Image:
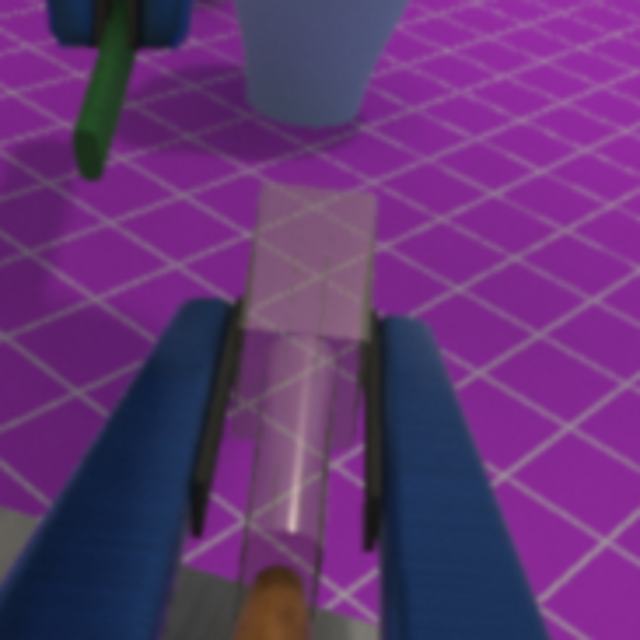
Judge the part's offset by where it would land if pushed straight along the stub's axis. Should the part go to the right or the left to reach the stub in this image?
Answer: The left
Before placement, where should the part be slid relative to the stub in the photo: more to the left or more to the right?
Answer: It should be slid more to the left.
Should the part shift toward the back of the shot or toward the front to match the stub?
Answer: Toward the front
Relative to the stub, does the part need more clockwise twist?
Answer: No.
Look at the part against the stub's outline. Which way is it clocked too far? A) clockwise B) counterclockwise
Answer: A
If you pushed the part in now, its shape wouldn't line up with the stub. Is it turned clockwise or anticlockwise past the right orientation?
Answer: It's turned clockwise past it.
